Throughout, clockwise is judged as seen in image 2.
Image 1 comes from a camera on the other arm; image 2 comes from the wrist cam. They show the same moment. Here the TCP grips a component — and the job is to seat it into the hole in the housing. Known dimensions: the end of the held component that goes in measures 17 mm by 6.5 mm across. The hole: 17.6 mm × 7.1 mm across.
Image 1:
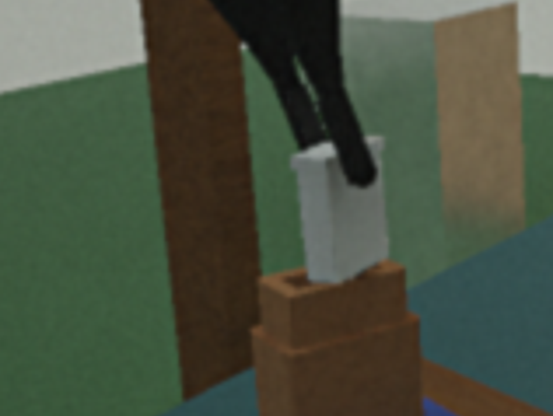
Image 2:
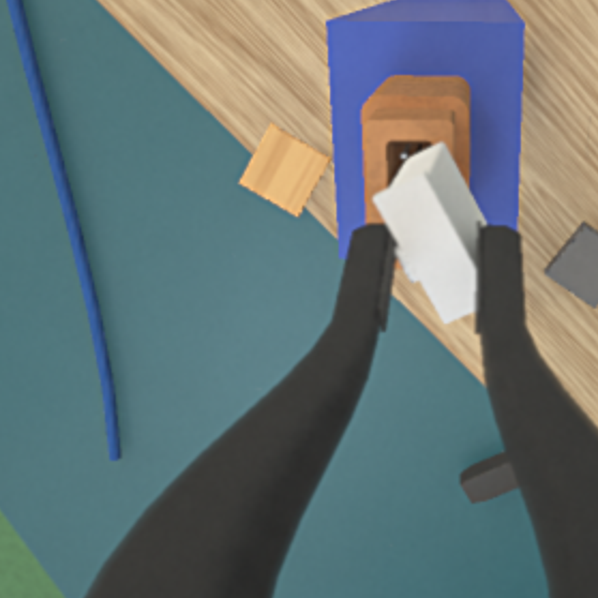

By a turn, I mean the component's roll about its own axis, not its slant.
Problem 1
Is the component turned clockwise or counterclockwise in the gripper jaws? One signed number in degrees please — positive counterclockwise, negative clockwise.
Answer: 28.0
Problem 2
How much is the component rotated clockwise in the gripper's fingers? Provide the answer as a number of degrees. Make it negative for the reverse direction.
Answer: -28.0
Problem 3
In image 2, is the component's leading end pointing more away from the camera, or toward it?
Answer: Away
